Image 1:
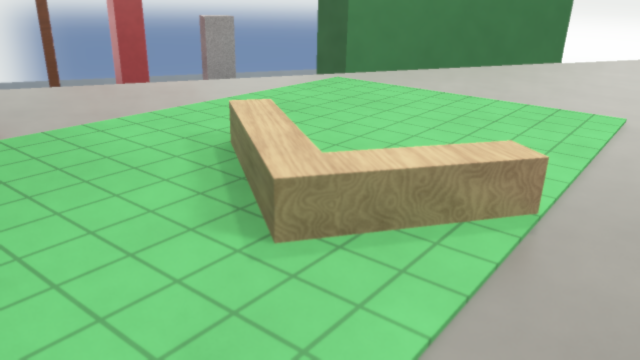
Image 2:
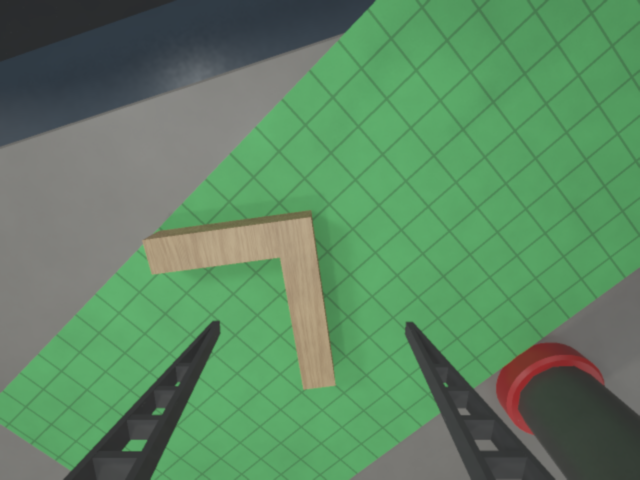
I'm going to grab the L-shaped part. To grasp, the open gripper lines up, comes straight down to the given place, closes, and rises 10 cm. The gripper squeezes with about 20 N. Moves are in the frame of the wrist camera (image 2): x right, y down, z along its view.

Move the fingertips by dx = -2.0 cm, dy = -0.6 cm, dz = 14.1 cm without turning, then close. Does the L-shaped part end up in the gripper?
Yes.

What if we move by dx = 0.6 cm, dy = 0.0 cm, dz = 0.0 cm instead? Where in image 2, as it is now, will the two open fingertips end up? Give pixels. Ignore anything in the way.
(233, 326) and (418, 327)

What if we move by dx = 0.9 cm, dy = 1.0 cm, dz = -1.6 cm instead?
(231, 366) and (440, 366)

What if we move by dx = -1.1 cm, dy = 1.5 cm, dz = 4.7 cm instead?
(224, 331) and (363, 332)

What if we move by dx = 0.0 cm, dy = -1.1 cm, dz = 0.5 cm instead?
(223, 298) and (402, 299)
